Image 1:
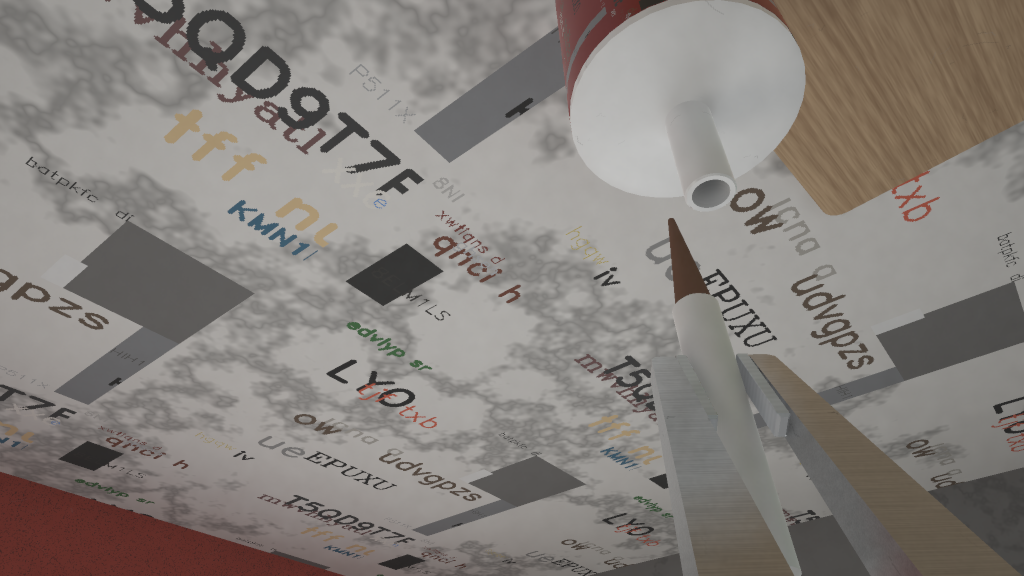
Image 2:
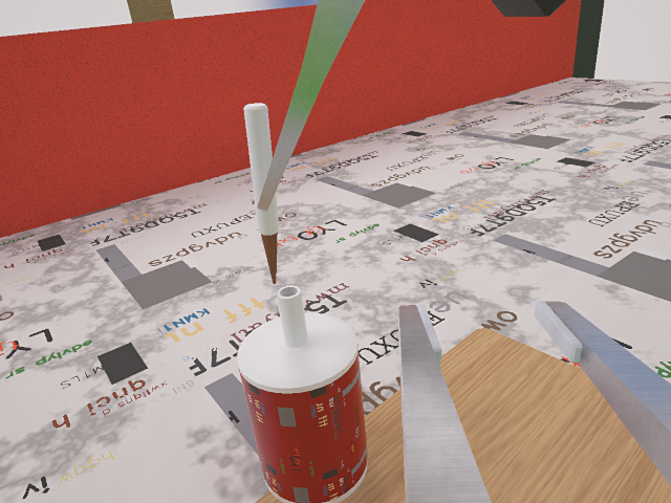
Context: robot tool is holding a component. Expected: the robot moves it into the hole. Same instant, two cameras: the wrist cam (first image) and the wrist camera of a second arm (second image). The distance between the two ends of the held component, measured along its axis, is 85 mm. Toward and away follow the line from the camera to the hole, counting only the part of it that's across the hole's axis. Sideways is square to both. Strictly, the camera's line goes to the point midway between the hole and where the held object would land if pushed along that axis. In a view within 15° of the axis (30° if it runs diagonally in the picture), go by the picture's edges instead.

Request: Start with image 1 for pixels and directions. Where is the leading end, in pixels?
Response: (671, 220)

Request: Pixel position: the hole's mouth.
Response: (710, 194)

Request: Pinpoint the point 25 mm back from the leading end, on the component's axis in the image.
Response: (692, 296)

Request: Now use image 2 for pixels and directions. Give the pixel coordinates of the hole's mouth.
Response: (288, 291)

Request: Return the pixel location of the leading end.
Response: (274, 283)

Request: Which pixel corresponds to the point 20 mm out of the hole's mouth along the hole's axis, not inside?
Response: (282, 254)

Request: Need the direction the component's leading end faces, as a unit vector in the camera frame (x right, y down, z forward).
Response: [0.04, 0.89, 0.45]

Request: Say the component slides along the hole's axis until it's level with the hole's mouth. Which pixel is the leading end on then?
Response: (274, 284)

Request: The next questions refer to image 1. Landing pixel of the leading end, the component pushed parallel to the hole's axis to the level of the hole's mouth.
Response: (670, 218)

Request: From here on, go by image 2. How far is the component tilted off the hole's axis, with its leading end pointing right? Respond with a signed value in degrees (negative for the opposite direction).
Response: -3

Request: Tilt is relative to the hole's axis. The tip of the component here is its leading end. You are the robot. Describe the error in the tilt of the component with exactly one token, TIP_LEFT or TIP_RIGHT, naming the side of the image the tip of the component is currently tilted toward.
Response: TIP_LEFT

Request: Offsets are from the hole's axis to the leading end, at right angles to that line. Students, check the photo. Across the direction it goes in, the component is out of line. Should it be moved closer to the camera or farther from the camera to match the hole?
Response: Closer

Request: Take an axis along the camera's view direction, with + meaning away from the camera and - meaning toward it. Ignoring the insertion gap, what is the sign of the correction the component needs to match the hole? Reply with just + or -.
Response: -

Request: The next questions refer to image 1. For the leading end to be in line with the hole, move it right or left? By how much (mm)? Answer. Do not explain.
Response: 10.3 mm right

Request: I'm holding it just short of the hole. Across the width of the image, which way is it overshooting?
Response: To the left.
